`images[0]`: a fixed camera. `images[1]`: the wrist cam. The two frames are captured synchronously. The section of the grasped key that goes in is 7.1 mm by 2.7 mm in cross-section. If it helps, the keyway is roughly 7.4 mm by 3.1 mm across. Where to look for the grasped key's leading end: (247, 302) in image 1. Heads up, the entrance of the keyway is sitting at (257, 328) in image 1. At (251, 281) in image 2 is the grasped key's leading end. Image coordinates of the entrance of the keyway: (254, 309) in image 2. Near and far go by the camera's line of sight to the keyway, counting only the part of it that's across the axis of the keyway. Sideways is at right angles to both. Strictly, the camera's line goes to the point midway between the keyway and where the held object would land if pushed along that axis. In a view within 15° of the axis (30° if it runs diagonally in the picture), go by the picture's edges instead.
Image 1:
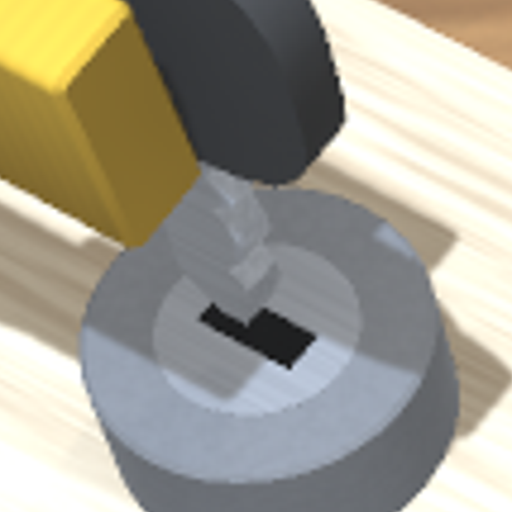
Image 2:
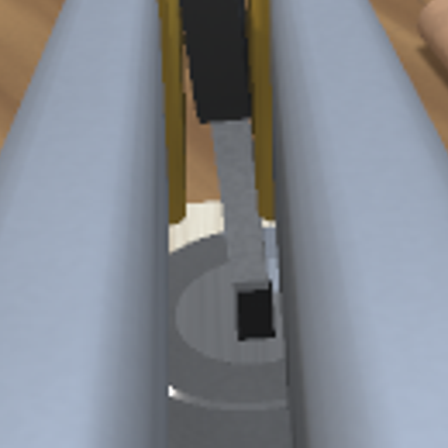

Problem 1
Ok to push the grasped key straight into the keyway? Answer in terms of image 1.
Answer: Yes. It's lined up and straight, so guide it straight in.
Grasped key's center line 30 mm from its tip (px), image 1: (152, 21)
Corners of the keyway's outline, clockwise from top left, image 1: (225, 286), (318, 336), (289, 370), (196, 320)
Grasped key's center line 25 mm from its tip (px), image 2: (218, 20)
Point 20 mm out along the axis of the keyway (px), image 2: (231, 109)
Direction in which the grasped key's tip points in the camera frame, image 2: [0.12, 0.83, 0.54]
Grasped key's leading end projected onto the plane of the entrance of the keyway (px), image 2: (254, 310)
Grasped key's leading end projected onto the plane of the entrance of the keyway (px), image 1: (255, 327)
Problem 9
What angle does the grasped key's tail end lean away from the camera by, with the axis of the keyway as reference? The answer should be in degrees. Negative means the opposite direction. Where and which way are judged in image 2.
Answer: 0
